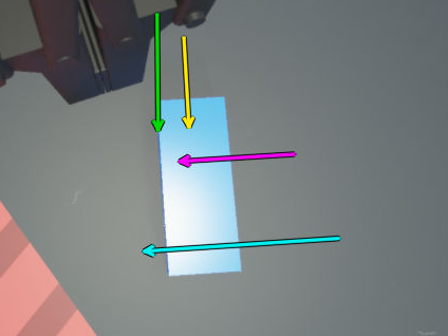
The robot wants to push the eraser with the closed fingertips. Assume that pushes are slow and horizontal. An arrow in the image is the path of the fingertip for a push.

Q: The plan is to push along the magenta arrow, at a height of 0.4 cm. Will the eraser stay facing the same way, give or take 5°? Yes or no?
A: No
